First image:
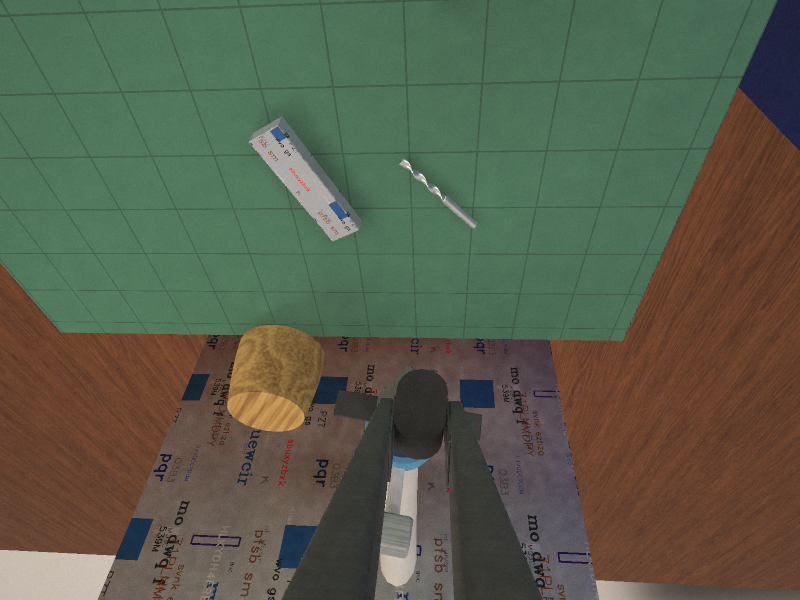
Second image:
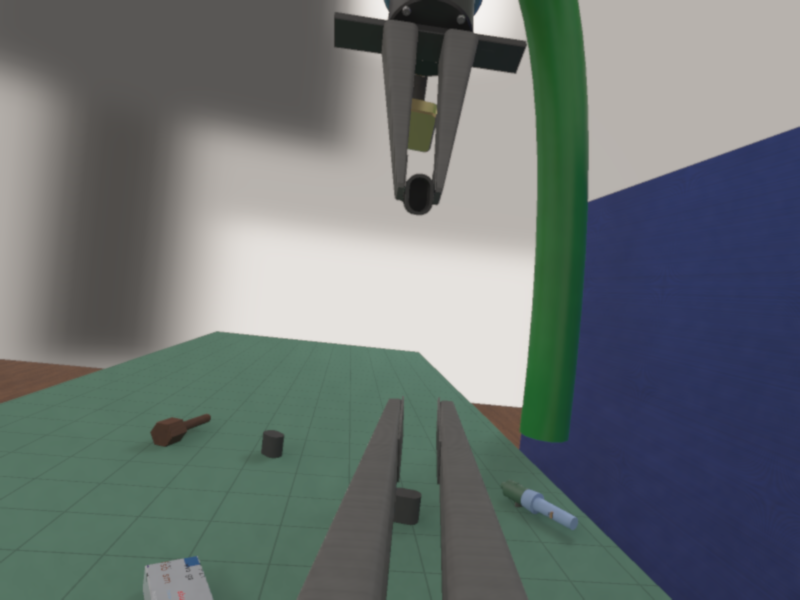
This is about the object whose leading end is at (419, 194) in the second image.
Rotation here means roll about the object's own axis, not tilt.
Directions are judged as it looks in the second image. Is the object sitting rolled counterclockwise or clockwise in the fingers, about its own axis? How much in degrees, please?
4 degrees counterclockwise

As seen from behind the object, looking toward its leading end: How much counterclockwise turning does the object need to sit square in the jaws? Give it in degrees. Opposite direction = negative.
4

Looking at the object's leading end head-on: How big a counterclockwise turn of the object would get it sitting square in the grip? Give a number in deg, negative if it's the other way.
-4

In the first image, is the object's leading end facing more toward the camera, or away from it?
away
